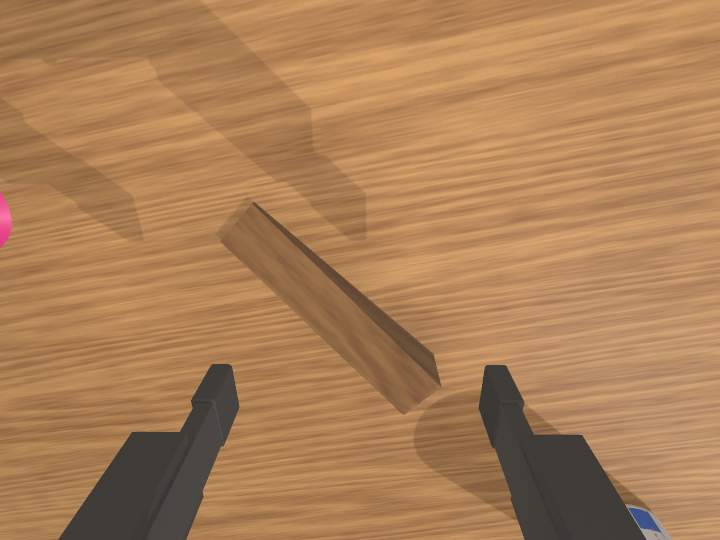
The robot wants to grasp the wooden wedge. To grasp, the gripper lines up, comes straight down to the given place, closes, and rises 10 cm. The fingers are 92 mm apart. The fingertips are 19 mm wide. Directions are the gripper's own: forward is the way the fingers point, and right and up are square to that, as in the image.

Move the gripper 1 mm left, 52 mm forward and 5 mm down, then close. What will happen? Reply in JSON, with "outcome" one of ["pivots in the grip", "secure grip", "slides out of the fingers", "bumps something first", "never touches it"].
{"outcome": "secure grip"}

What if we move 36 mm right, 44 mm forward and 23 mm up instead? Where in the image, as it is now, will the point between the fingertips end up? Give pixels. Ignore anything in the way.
[438, 279]

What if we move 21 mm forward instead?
[359, 352]

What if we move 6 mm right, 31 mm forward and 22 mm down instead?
[373, 378]

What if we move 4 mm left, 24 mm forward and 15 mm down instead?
[349, 374]
